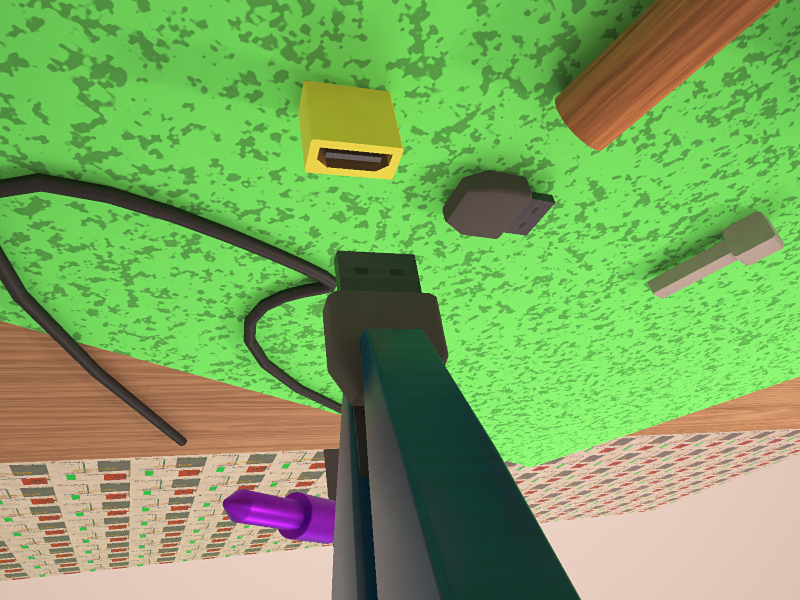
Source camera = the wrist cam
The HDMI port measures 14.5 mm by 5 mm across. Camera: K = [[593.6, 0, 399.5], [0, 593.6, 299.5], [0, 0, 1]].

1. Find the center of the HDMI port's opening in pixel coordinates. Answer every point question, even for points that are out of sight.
[354, 160]

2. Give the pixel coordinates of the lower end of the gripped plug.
[373, 259]

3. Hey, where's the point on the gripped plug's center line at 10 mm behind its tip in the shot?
[380, 307]

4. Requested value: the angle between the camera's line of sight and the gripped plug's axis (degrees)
55 degrees

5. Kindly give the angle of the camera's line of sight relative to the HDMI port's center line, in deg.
45 degrees

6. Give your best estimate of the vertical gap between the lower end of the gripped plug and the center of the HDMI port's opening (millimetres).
23.2 mm

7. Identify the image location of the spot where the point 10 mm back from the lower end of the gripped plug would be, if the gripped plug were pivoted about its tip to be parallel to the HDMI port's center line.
[381, 307]

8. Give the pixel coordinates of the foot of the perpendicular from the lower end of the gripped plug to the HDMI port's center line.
[370, 256]

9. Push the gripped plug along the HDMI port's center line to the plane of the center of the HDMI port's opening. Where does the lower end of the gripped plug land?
[356, 163]

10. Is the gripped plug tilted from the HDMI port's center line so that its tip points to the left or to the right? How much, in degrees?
Right, 1 degree

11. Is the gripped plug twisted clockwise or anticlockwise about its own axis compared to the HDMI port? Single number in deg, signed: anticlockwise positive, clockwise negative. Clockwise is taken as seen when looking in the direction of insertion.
1

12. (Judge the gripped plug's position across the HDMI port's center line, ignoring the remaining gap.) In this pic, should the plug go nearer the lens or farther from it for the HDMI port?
Nearer

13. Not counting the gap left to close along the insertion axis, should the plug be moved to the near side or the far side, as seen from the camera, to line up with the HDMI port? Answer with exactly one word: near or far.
near

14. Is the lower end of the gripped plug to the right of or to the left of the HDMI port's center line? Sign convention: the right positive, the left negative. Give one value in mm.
0.4

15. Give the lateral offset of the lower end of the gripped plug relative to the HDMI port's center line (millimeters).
1.0 mm
